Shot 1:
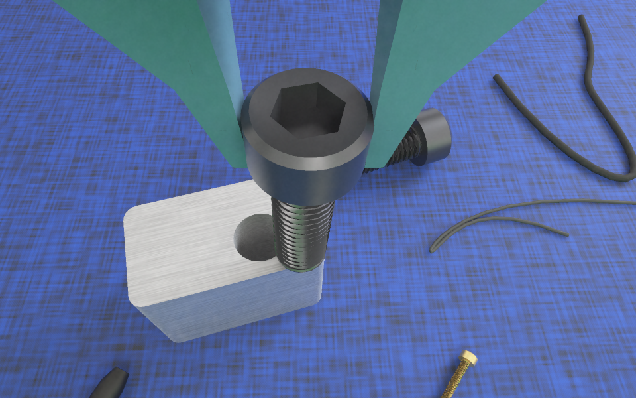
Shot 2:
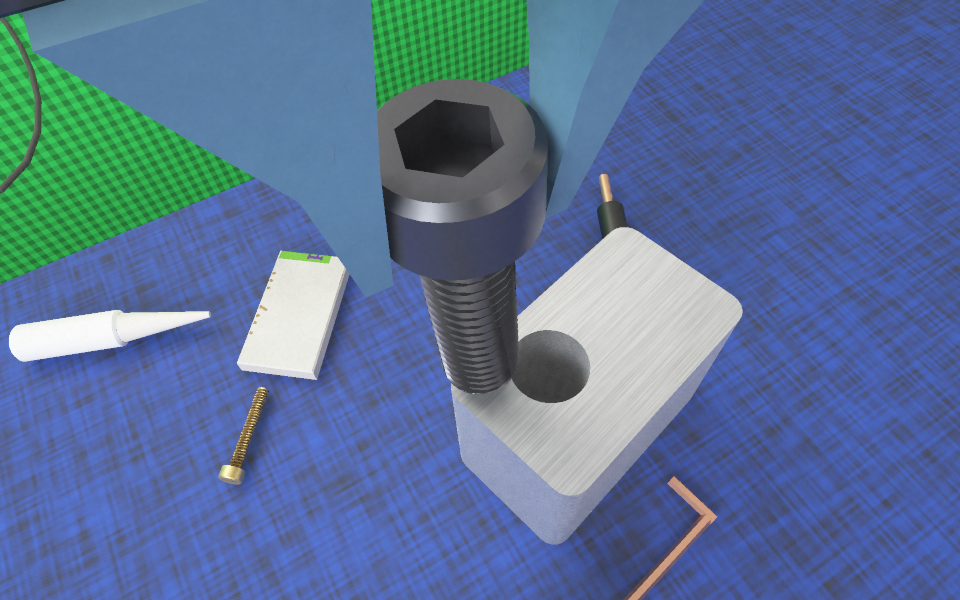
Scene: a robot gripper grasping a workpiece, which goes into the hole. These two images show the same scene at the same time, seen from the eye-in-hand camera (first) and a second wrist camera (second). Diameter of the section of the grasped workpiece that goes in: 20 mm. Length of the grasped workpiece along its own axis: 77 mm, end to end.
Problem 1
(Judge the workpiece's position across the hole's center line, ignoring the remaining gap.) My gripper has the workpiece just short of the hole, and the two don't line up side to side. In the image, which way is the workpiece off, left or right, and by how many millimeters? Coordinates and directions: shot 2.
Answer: Left, 17.9 mm

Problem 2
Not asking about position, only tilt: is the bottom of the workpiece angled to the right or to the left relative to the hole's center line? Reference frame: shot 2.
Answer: right

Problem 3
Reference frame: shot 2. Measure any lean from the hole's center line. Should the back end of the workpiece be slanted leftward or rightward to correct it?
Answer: It should be slanted rightward.

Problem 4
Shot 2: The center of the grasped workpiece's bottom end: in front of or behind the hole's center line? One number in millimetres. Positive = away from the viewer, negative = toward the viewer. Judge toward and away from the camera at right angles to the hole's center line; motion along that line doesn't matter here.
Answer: -2.4

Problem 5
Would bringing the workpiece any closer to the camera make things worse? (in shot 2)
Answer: Yes
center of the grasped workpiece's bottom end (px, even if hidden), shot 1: (300, 249)
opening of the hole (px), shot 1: (260, 236)
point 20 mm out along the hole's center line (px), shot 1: (255, 211)
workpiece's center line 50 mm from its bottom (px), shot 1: (304, 176)
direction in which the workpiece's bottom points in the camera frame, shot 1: [-0.06, 0.51, 0.86]
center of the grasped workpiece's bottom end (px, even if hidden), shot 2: (480, 361)
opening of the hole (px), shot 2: (549, 365)
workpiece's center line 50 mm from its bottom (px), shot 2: (463, 243)
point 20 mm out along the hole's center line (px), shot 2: (555, 327)
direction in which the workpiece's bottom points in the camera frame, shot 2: [0.07, 0.53, 0.84]
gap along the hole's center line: 5.1 mm
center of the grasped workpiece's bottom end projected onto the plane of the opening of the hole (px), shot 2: (480, 369)
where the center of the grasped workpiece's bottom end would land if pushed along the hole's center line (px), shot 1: (300, 254)
